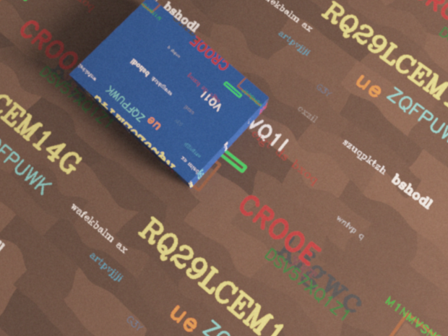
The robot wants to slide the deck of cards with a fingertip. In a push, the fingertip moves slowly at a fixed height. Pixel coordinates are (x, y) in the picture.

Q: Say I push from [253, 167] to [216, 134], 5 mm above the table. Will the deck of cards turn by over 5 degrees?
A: No.
